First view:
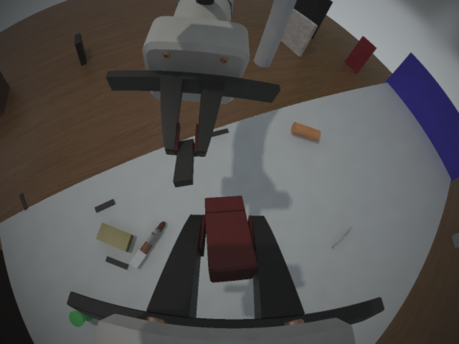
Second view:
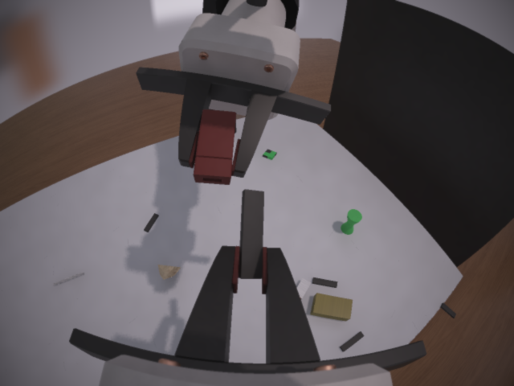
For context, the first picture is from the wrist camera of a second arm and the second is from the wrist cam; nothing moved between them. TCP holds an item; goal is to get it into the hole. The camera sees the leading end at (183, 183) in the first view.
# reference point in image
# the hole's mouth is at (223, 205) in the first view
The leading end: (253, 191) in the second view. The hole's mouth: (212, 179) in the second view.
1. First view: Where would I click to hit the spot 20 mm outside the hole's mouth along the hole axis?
(220, 178)
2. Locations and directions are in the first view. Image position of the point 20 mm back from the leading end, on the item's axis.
(185, 158)
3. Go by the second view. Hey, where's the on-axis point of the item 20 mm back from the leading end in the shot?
(251, 238)
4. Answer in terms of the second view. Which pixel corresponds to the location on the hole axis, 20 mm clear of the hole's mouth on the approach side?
(208, 222)
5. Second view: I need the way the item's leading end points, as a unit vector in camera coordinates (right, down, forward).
[0.03, -0.96, 0.26]
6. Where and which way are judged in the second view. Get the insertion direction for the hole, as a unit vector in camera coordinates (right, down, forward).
[0.03, -0.96, 0.26]
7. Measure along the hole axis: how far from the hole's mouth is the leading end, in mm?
6.6 mm
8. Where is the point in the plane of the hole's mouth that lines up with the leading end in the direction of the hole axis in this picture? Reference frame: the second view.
(253, 176)
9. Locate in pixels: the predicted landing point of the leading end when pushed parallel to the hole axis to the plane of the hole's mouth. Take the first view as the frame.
(182, 193)
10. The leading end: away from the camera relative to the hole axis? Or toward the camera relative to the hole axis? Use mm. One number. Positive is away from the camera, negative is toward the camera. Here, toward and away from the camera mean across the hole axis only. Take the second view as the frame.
-8.8
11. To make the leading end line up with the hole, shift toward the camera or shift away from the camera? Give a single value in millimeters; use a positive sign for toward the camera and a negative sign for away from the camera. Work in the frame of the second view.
-8.8
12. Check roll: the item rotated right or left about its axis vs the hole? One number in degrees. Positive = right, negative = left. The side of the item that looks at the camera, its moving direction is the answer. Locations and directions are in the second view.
8.0
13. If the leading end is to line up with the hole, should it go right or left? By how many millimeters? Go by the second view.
18.6 mm left
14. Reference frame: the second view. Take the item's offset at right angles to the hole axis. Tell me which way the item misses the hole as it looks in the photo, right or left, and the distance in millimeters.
Right, 18.6 millimeters
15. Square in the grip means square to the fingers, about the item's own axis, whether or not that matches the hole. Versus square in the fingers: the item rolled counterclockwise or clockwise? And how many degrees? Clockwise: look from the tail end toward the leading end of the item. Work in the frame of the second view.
16.3° clockwise
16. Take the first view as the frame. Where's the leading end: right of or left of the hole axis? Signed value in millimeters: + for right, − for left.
-18.5
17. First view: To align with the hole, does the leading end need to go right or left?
right
